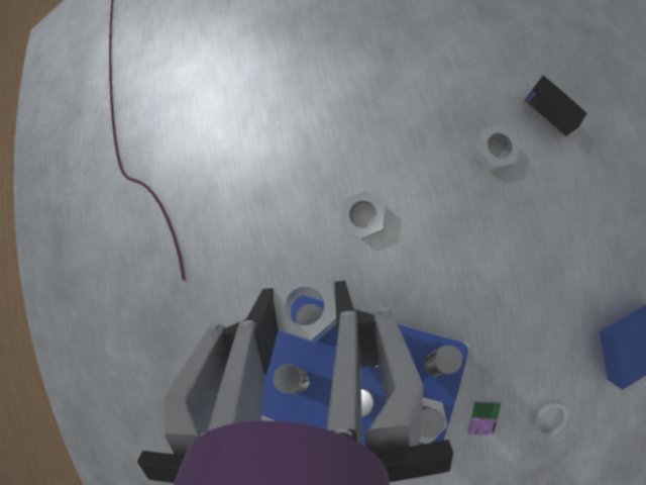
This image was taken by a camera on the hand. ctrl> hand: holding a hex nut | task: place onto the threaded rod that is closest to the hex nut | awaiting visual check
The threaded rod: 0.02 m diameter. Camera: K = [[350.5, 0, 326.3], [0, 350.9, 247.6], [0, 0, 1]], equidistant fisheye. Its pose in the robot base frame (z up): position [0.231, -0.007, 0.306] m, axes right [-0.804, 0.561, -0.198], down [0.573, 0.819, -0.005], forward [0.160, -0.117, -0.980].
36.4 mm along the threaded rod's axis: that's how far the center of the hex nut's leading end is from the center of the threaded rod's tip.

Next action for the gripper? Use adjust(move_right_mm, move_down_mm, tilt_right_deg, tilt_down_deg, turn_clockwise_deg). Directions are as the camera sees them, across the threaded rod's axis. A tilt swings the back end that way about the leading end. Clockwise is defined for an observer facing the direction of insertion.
adjust(-3.7, -4.3, 0, -2, 0)
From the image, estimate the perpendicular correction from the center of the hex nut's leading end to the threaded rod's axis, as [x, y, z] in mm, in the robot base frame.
[1.0, -5.5, -1.2]
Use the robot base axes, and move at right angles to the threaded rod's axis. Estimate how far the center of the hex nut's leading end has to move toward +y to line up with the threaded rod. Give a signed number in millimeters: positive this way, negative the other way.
-5
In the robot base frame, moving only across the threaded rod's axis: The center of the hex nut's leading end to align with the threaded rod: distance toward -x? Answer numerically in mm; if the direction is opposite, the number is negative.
-1
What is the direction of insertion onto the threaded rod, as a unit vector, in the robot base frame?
[0.31, 0.25, -0.92]
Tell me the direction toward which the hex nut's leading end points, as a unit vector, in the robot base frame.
[0.30, 0.22, -0.93]
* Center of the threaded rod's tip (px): [309, 317]
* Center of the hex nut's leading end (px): [308, 311]
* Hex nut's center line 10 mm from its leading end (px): [306, 308]
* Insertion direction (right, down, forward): [0.07, 0.39, 0.92]
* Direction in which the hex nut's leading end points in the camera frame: [0.07, 0.36, 0.93]
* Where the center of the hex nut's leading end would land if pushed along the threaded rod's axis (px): [315, 323]
